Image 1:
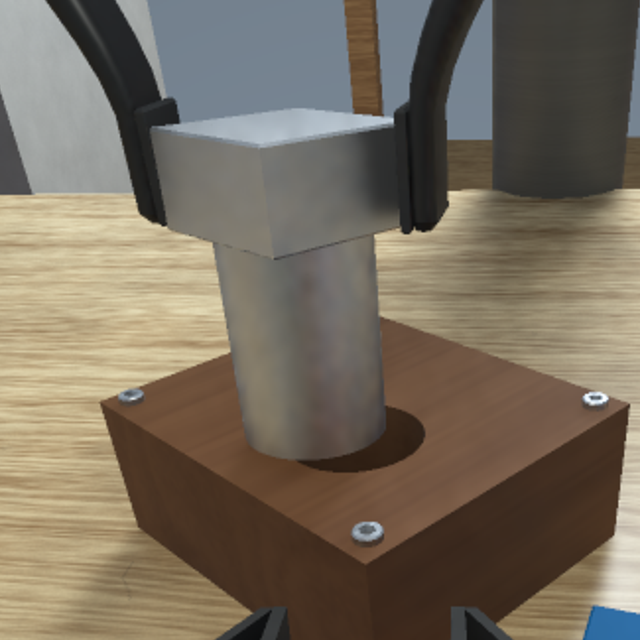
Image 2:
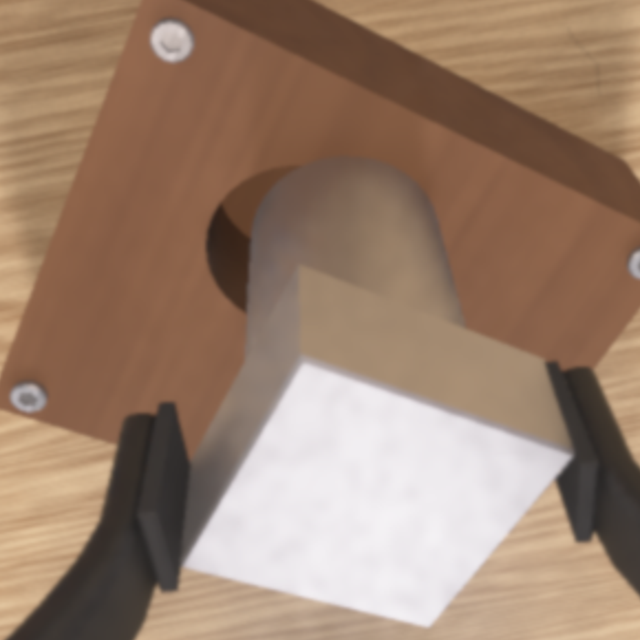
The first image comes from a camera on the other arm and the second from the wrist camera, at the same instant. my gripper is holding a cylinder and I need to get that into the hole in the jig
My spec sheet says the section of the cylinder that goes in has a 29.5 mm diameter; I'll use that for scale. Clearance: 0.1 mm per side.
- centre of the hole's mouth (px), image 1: (355, 436)
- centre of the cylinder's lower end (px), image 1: (316, 427)
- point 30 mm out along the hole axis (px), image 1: (340, 296)
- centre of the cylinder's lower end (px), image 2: (346, 241)
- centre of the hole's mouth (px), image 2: (299, 251)
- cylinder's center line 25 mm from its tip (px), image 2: (356, 337)
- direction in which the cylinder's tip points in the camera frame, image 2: [-0.12, -0.60, 0.79]
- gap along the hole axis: 2.7 mm
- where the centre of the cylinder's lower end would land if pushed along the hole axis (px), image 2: (345, 233)
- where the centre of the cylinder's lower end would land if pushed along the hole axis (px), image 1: (317, 438)
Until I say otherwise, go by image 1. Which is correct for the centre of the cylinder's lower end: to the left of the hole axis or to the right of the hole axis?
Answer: left
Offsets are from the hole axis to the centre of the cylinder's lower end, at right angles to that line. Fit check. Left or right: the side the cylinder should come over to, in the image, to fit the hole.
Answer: Right
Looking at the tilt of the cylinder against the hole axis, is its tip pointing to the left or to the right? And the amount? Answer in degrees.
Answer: 1.1° left
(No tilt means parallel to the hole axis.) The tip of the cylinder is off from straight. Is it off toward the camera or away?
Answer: toward
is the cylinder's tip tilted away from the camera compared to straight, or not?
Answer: no
